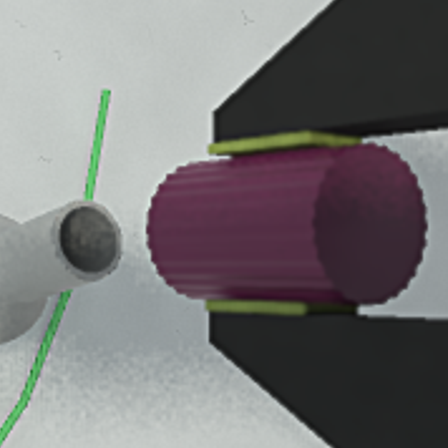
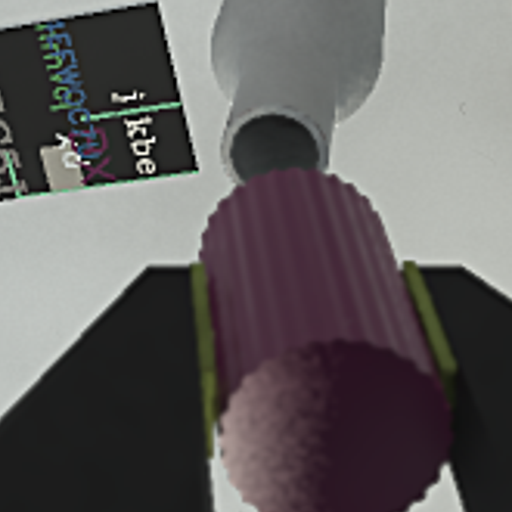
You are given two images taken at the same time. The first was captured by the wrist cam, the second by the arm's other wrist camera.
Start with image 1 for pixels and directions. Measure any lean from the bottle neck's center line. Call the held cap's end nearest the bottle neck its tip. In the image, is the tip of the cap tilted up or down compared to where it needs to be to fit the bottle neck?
up
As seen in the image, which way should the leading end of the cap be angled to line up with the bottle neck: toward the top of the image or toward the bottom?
bottom
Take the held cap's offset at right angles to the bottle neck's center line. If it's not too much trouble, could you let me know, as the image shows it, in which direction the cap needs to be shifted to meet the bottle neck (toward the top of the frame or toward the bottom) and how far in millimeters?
Toward the top of the frame, 4 mm
